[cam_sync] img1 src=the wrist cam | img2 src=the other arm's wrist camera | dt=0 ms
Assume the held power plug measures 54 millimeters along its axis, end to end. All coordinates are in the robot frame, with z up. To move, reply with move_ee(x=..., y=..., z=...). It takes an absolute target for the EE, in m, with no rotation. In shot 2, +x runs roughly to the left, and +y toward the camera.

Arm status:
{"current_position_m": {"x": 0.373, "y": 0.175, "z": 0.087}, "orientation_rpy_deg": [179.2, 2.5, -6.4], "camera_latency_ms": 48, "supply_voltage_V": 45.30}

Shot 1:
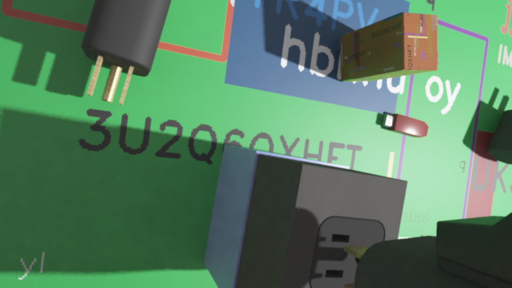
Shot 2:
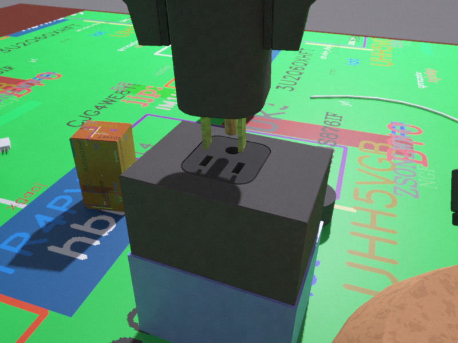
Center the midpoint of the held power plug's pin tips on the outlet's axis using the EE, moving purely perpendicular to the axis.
move_ee(x=0.373, y=0.175, z=0.087)
